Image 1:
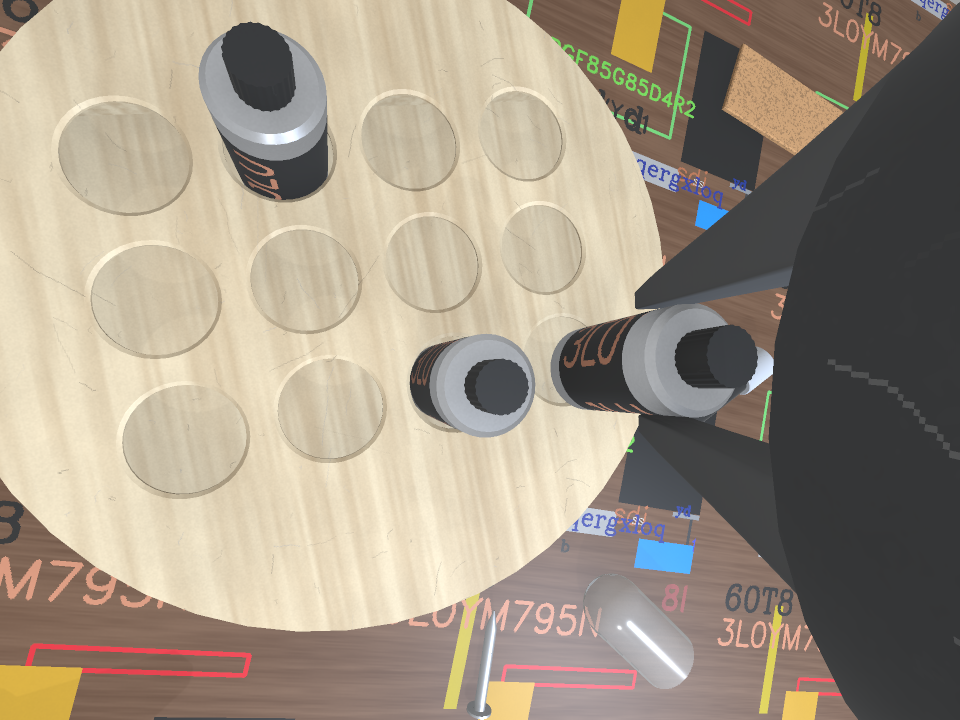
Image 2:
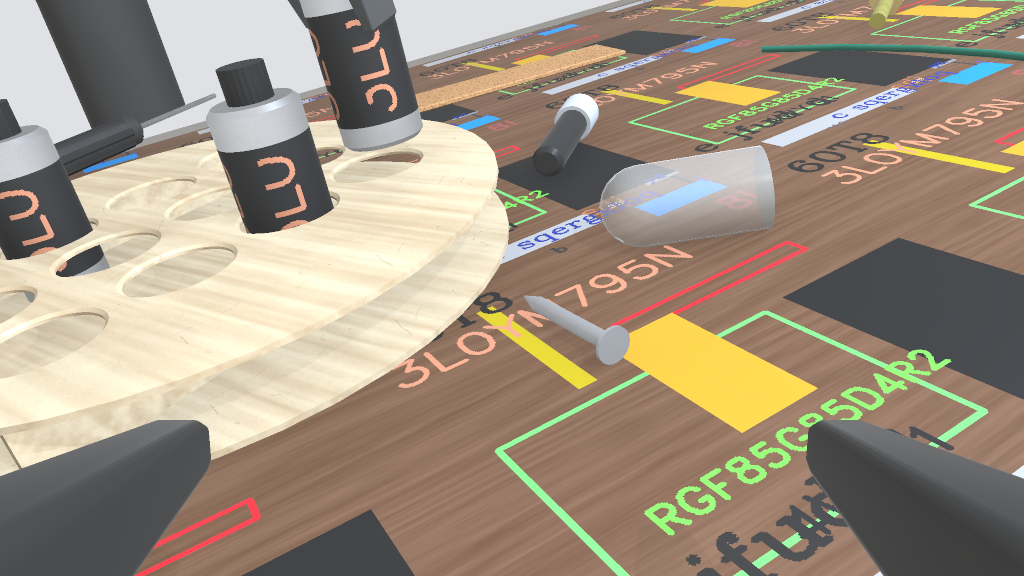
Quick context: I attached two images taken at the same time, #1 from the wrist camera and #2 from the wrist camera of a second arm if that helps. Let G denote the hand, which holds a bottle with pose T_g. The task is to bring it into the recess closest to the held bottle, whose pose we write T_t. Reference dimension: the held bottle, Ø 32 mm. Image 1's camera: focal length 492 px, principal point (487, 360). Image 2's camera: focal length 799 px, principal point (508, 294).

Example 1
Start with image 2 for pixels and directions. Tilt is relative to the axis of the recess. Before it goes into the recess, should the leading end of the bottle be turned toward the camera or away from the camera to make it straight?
away
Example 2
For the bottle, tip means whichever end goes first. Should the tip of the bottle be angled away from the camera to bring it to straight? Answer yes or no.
yes
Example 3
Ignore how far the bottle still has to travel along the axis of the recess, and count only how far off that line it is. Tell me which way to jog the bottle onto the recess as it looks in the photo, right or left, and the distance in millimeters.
Left, 5.8 millimeters
